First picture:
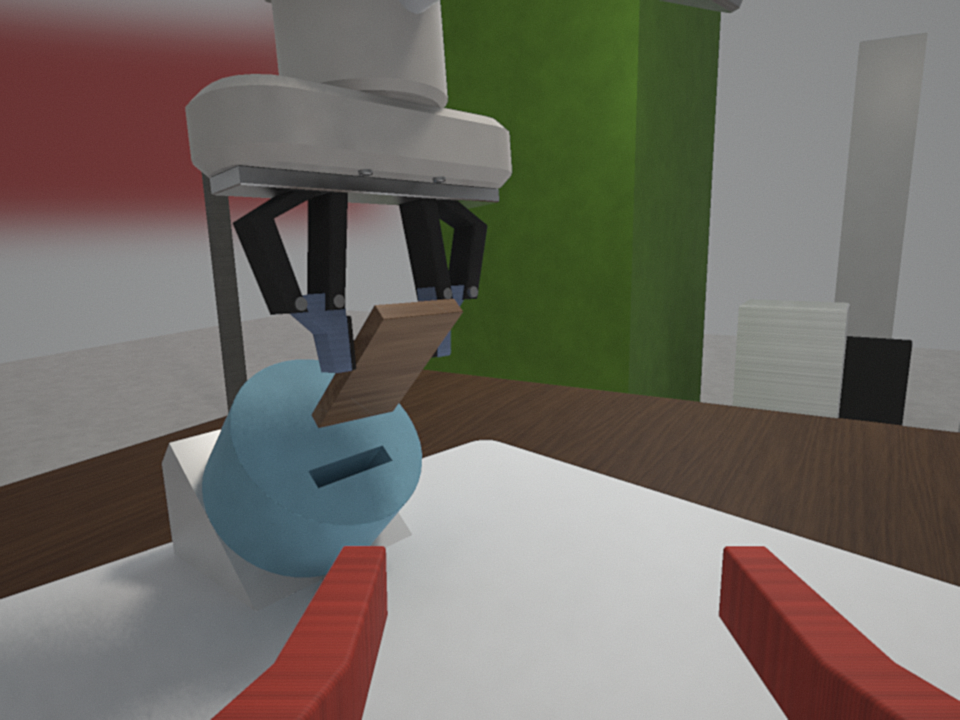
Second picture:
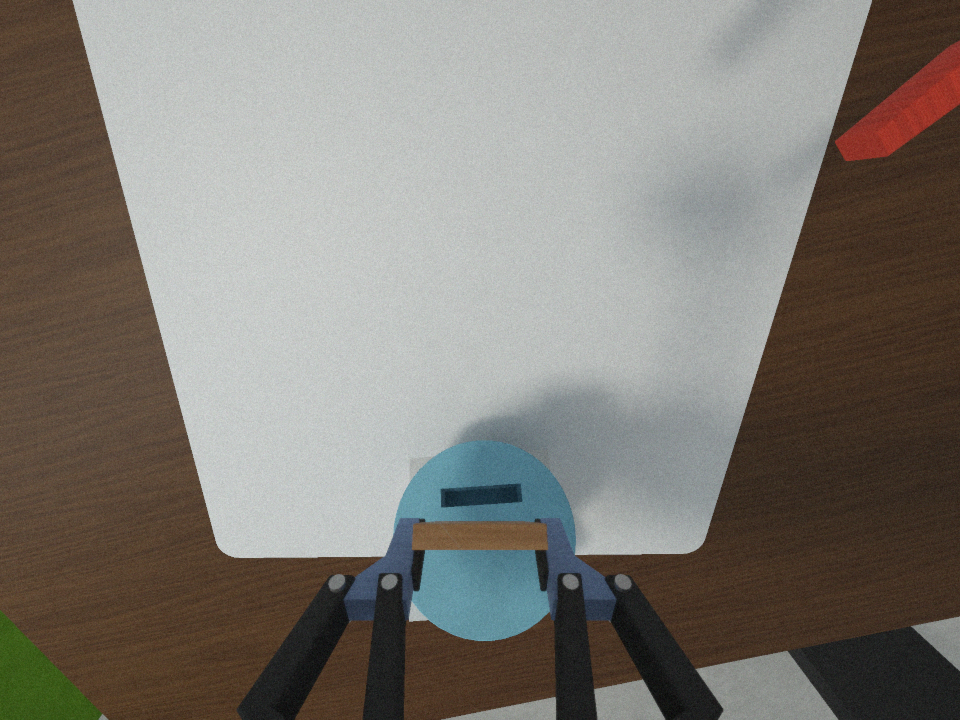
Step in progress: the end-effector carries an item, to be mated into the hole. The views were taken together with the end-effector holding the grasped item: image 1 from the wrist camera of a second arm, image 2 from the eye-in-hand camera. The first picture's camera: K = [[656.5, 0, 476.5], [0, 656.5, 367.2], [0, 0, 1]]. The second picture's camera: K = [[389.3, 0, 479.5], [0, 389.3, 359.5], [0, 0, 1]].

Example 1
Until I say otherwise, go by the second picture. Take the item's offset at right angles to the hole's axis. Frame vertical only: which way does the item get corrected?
Toward the top
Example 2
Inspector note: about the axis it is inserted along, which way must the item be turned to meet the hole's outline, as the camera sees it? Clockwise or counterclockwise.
counterclockwise
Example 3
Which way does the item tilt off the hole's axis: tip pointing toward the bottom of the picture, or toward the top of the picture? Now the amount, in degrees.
0 deg
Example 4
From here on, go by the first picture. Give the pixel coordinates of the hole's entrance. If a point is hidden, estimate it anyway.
(352, 465)
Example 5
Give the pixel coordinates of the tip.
(353, 413)
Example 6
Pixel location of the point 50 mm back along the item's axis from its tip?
(403, 336)
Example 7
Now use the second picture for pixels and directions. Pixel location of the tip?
(480, 529)
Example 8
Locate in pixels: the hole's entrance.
(481, 495)
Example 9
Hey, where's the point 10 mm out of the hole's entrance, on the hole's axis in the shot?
(481, 494)
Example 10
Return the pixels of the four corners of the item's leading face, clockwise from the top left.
(436, 521), (523, 521), (523, 538), (436, 538)
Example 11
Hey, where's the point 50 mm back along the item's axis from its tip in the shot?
(480, 534)
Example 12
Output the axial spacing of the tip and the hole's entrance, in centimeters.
1.8 cm
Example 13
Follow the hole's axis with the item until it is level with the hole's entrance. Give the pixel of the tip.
(480, 528)
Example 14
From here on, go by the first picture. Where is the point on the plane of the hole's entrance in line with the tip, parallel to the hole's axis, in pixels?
(338, 437)
